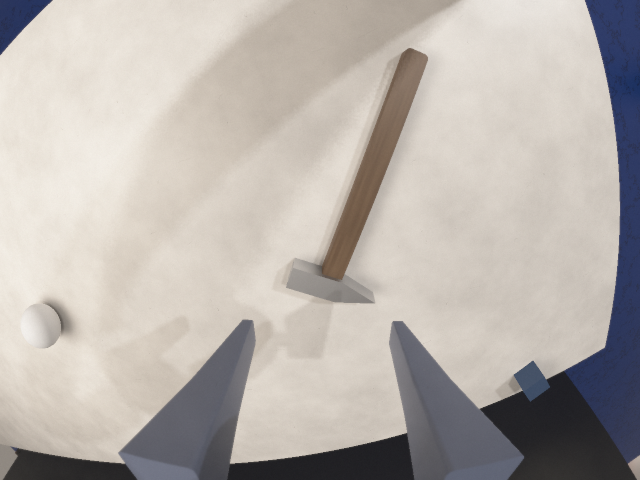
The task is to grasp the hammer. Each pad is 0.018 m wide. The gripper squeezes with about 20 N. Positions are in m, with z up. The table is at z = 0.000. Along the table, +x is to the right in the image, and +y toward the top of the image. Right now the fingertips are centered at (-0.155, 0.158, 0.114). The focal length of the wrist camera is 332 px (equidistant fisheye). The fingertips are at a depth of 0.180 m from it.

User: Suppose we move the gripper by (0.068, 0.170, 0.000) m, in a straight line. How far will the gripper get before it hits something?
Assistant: All the way

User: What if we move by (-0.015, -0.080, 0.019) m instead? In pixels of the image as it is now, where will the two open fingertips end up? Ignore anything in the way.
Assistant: (242, 437) and (357, 441)

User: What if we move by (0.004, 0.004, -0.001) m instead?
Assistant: (261, 324) and (398, 324)

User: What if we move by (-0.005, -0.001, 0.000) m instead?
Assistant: (245, 332) and (381, 333)

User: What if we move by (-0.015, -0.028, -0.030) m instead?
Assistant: (245, 335) and (356, 337)

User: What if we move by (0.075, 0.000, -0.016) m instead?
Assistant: (382, 316) and (494, 310)

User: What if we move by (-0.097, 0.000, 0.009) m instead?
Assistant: (107, 326) and (217, 338)

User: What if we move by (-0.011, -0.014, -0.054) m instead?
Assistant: (254, 301) and (360, 303)

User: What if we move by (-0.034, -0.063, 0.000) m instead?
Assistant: (218, 398) and (329, 404)
